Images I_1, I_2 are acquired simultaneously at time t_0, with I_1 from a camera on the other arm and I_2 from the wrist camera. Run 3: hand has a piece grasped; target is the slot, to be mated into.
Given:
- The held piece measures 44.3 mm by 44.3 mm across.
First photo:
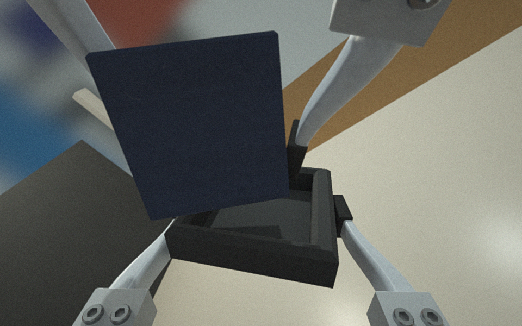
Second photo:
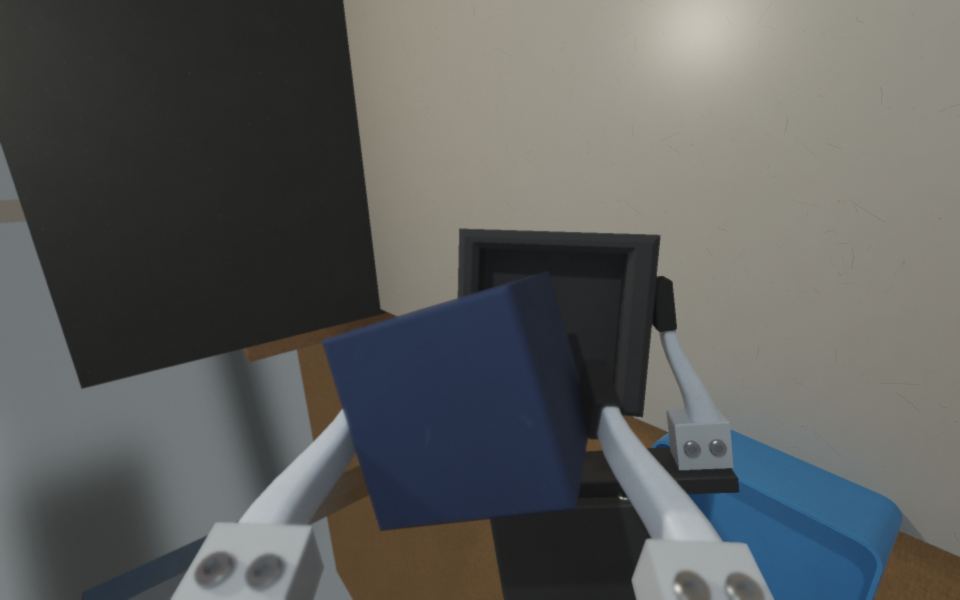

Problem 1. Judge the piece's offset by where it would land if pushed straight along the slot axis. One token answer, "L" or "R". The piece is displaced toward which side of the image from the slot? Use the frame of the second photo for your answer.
L
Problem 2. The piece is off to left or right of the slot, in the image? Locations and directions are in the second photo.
Left
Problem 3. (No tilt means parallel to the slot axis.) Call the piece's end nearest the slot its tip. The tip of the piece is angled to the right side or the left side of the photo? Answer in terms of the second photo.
It is angled to the right side.
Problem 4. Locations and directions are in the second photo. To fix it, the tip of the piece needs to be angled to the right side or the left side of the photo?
It needs to be angled to the left side.
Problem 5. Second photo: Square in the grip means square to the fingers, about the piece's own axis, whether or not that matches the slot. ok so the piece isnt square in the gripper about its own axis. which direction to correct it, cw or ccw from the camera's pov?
cw
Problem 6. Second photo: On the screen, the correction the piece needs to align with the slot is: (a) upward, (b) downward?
(a) upward
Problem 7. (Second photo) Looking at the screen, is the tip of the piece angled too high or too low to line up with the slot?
Too low
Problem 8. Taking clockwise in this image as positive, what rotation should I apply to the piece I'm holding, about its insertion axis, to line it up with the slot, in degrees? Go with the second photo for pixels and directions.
+20°
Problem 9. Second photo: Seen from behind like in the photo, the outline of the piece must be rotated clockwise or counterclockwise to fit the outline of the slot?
clockwise
